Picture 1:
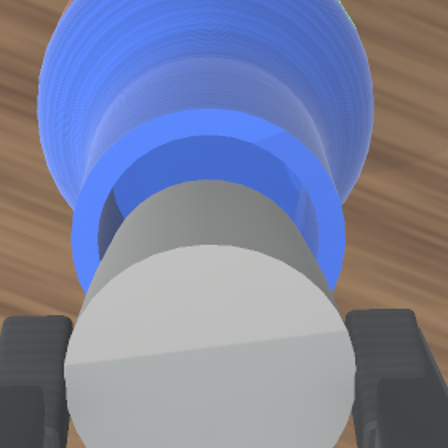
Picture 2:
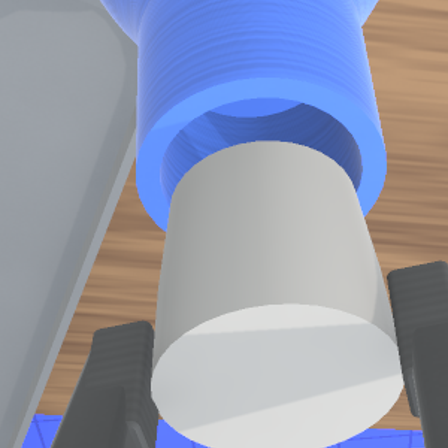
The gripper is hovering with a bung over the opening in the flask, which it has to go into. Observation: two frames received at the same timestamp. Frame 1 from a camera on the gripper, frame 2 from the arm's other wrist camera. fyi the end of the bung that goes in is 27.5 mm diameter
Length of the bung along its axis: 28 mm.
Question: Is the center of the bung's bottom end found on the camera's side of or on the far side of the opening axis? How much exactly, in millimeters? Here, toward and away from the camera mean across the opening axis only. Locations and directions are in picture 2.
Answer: 1.5 mm to the camera's side
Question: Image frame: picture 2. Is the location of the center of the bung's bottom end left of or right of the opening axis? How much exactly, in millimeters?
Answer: 0.1 mm left
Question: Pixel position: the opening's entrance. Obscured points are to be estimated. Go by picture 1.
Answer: x=208, y=242
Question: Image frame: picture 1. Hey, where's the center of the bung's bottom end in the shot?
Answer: x=208, y=277
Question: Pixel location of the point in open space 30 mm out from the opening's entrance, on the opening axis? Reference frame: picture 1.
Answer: x=210, y=342
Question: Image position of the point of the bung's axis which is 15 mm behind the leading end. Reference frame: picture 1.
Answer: x=209, y=328
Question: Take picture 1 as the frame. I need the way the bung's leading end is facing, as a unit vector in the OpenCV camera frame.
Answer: [-0.01, -0.35, 0.93]
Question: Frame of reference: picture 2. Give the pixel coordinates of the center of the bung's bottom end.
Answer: x=263, y=210
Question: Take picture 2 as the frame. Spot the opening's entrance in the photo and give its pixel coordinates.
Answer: x=261, y=176
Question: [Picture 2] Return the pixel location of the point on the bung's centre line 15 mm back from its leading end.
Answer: x=271, y=298
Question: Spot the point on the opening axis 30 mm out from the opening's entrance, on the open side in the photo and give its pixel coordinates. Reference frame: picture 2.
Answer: x=276, y=351
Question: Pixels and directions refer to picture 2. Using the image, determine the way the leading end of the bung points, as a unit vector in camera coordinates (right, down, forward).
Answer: [-0.07, -0.73, 0.68]
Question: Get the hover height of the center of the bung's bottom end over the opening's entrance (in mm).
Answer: 8.0
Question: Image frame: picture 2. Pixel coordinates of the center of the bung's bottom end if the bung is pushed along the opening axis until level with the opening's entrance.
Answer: x=260, y=168
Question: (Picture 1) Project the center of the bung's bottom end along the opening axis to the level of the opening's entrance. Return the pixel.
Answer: x=207, y=253
